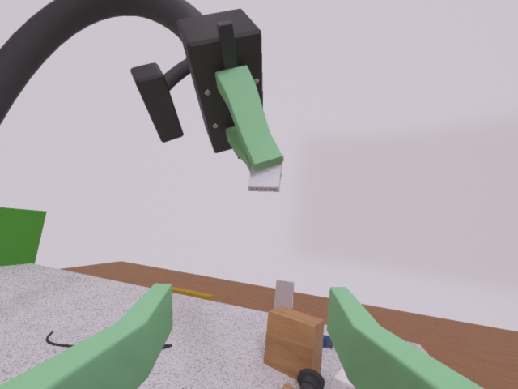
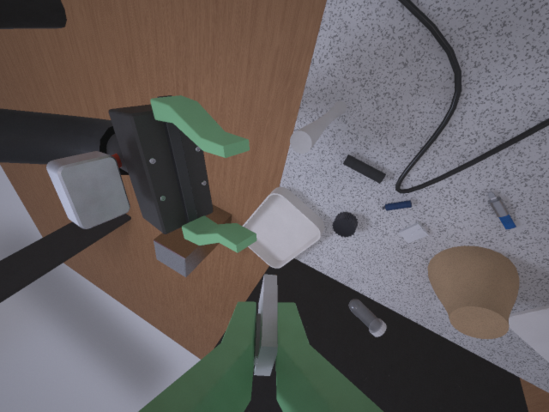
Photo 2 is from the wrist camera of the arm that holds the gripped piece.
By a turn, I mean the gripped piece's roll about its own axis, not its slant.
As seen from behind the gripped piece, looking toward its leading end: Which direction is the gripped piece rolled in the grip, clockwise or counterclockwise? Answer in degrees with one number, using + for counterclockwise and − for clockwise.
-6.4
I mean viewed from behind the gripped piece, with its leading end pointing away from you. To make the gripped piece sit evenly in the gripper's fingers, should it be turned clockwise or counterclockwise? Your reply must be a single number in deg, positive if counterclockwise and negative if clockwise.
6.4
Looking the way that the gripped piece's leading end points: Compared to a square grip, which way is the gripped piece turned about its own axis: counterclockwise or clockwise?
Clockwise
